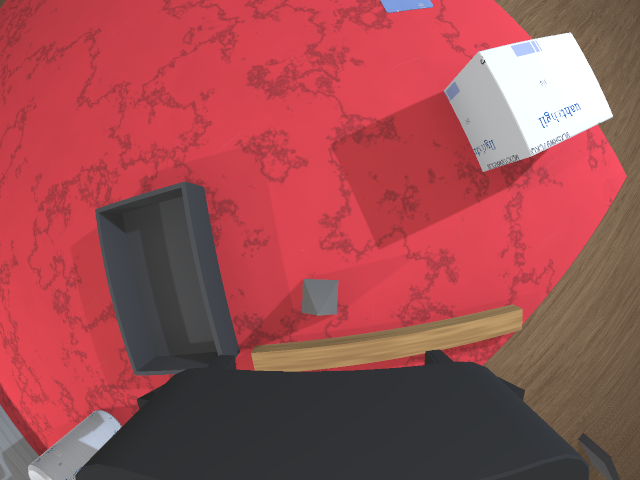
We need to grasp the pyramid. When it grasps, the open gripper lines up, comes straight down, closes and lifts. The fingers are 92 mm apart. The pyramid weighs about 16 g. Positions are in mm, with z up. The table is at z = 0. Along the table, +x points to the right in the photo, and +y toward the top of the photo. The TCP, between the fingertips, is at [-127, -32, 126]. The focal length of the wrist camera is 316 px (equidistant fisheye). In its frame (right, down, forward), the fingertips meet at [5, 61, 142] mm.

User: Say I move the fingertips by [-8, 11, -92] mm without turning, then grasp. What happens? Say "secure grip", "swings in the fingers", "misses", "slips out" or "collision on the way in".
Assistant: secure grip

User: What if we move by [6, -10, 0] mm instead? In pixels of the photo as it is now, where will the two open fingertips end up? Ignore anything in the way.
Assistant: [248, 384] and [432, 378]

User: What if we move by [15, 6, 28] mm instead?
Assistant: [253, 385] and [477, 372]
